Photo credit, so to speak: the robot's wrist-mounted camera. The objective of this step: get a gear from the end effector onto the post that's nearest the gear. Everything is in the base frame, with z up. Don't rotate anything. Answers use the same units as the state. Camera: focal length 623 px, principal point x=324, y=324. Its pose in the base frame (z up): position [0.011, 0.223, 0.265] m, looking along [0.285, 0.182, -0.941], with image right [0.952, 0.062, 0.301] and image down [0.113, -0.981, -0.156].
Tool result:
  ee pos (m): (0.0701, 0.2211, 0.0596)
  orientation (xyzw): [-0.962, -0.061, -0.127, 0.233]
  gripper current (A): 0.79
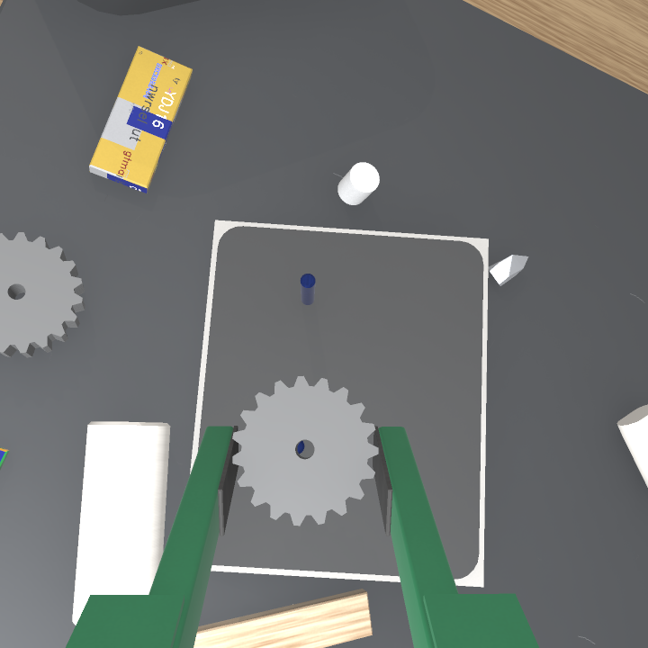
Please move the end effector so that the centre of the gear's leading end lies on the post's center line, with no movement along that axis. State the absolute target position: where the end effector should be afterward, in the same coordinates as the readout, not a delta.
(0.0667, 0.2214, 0.0586)
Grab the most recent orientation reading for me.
[-0.962, -0.061, -0.127, 0.233]
